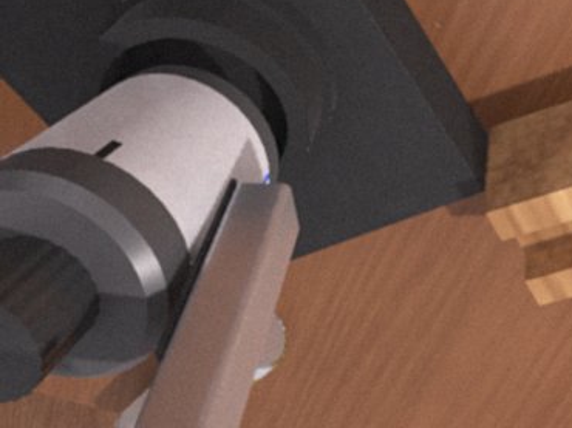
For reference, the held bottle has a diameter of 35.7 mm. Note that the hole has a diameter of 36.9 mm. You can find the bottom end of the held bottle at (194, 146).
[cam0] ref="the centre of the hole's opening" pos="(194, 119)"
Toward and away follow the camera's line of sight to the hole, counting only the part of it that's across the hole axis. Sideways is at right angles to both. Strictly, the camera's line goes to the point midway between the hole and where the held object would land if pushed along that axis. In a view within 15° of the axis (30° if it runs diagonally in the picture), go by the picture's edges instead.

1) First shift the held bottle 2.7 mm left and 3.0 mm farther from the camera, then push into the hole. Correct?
Not yet. That move goes the wrong way. Swing the held bottle's rear end 10° right and 5° farther from the camera, pivoting on its leading end. Shift the held bottle 2.7 mm left and 3.0 mm closer to the camera. Then push it straight in.
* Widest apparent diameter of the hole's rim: 196 px
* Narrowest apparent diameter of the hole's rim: 143 px
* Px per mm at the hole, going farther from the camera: 3.9
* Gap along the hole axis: 3.4 mm
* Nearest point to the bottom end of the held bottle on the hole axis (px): (188, 129)
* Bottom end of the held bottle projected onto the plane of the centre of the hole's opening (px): (201, 135)
